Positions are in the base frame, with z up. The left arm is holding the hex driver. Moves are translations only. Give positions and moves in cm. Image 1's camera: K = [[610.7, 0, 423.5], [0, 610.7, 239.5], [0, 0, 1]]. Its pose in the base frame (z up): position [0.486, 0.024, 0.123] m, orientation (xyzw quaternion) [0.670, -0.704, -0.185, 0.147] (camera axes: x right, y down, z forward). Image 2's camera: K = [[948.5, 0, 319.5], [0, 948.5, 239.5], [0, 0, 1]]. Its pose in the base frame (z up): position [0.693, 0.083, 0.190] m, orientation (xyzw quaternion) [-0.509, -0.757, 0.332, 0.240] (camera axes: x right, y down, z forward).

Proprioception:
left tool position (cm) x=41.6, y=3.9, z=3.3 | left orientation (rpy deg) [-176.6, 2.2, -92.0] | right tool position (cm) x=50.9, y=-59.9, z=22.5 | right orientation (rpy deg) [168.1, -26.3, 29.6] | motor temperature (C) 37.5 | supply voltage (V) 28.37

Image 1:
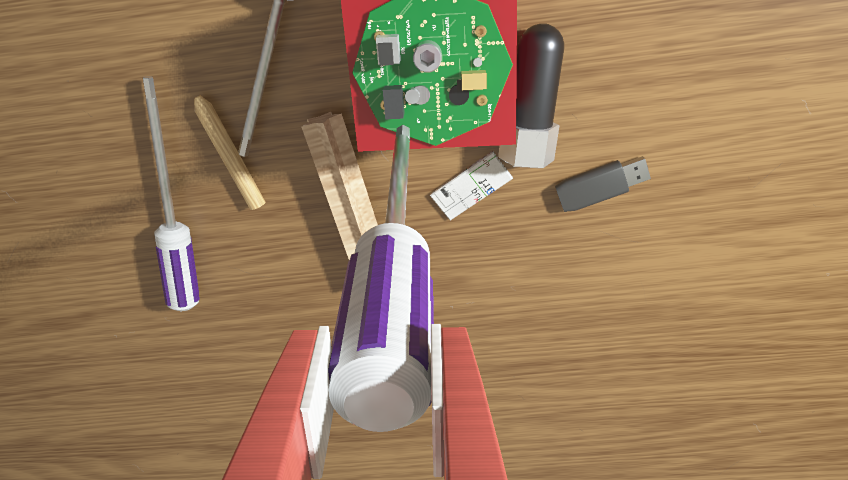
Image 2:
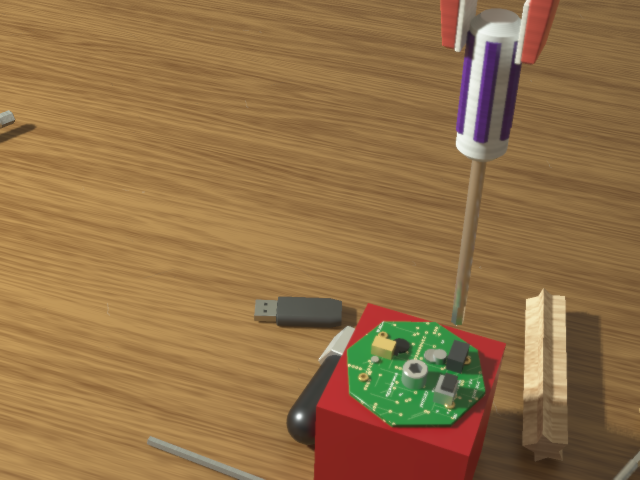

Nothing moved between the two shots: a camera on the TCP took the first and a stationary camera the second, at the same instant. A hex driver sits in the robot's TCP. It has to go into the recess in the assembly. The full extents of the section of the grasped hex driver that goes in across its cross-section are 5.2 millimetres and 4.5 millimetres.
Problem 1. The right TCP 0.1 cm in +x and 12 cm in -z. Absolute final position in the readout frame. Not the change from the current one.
x=51.0, y=-59.9, z=10.5
